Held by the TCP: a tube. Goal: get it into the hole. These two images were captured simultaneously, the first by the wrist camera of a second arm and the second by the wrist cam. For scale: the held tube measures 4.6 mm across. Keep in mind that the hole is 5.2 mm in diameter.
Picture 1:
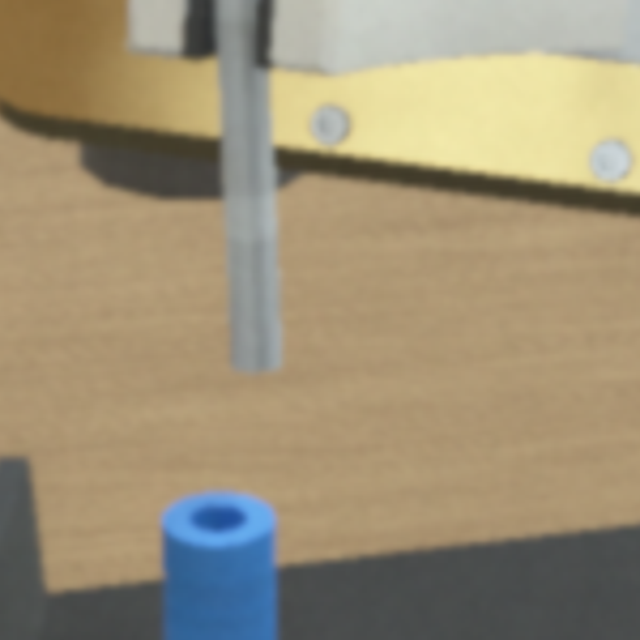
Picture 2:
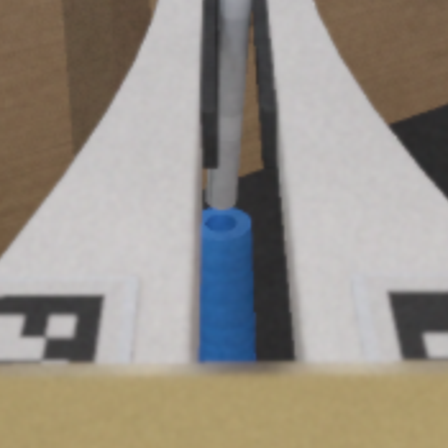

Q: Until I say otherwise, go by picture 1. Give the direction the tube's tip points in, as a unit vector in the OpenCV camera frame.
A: [0.03, 0.98, 0.22]

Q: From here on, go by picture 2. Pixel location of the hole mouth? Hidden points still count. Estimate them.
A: [221, 223]

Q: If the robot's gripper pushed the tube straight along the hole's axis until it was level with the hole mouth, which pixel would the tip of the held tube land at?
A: [223, 260]

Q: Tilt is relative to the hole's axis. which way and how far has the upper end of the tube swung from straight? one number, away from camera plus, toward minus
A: -9°

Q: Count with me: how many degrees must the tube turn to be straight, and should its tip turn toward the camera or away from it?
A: 9 degrees, toward the camera.

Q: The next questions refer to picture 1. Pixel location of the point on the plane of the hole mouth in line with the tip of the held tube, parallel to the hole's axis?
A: [257, 467]

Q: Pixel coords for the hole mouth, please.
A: [218, 518]

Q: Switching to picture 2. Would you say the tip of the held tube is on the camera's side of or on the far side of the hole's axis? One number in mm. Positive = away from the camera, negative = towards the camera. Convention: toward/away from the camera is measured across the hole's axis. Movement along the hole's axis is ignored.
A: -10.4

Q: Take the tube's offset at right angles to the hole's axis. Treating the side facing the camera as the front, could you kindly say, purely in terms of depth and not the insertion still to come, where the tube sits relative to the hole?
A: In front of it

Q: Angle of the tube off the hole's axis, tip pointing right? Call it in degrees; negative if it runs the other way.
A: -5

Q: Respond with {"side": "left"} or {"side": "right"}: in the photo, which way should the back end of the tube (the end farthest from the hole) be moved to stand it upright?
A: {"side": "left"}

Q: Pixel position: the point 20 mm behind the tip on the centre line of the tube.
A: [229, 84]

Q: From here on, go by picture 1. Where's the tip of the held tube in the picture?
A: [256, 365]

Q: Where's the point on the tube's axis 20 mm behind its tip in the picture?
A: [247, 147]

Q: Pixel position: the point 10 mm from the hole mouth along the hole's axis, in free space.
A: [217, 416]

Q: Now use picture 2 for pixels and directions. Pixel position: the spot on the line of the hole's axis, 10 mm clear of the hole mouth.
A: [218, 167]

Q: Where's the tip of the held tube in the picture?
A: [220, 199]

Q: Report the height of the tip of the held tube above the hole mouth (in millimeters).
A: 10.3
